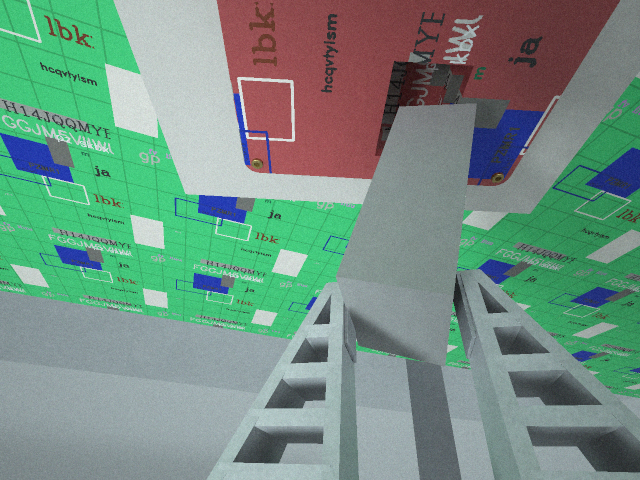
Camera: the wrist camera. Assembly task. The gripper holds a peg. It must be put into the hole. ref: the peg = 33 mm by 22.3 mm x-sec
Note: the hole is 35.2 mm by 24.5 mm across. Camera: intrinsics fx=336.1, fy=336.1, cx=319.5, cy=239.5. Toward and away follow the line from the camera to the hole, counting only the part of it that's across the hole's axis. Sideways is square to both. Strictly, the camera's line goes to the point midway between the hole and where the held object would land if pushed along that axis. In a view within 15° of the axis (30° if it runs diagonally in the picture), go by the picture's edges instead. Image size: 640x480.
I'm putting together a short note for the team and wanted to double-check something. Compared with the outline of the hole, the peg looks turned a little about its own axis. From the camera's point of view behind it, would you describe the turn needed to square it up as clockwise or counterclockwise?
Clockwise
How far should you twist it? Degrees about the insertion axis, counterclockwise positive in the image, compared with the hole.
-16
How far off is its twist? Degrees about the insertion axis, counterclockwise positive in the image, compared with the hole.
+16
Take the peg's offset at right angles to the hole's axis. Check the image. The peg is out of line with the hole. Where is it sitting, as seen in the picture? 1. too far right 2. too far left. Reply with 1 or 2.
1
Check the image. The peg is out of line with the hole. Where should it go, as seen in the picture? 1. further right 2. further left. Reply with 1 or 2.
2
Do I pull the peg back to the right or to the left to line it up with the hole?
left
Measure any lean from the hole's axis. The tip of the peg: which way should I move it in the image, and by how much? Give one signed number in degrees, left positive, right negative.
16°
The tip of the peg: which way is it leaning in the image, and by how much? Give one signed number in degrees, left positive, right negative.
-16°
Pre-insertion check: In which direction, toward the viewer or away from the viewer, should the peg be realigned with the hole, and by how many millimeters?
Toward the viewer, 8 mm
